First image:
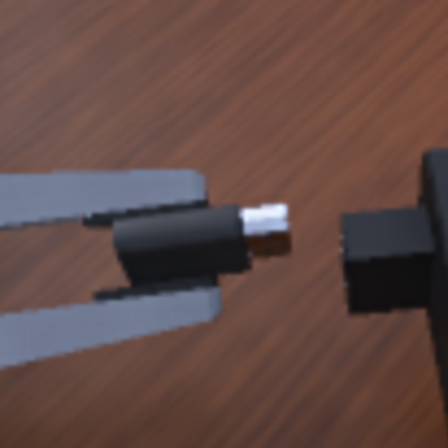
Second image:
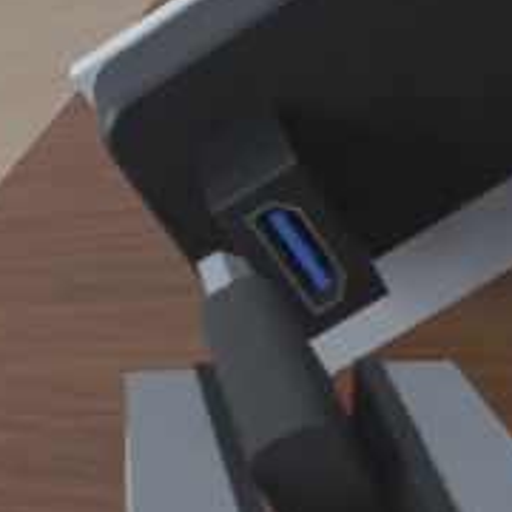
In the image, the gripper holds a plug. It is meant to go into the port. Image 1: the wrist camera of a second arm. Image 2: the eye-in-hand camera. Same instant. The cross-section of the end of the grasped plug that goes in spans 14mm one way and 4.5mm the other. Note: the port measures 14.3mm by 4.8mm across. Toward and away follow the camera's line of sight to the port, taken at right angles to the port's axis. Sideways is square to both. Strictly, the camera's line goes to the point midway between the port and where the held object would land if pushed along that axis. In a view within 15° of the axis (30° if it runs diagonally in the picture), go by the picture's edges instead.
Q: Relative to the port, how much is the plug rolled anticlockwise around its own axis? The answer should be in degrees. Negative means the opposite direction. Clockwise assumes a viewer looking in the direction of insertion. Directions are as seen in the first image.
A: -4

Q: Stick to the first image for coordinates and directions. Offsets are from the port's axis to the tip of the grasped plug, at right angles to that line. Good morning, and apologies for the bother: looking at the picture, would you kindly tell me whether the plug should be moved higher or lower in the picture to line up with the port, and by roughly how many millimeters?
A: Lower, by 8.1 mm

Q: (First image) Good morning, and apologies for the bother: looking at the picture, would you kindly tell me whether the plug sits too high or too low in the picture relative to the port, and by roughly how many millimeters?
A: Too high, by 8.1 mm

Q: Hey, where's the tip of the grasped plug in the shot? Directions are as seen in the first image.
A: (289, 232)

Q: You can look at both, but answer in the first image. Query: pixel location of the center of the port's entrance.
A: (344, 266)

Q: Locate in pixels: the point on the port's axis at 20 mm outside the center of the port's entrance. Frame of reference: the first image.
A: (247, 276)

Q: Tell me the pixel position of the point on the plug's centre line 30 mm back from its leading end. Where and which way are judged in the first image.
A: (144, 251)

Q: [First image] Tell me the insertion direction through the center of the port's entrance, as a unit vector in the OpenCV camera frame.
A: [0.99, -0.10, 0.00]

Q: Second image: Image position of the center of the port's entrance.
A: (301, 254)

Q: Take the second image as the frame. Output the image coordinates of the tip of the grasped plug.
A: (246, 301)

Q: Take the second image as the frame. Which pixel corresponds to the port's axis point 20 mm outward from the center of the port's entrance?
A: (344, 346)

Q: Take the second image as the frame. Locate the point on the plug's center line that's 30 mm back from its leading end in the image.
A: (315, 476)

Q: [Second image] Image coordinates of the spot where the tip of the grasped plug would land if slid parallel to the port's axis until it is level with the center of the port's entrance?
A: (230, 256)

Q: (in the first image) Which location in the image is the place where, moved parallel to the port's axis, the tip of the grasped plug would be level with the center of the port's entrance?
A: (340, 227)

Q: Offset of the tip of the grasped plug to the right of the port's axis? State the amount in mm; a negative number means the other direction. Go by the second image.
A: -7.5

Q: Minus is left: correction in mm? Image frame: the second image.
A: 7.5 mm
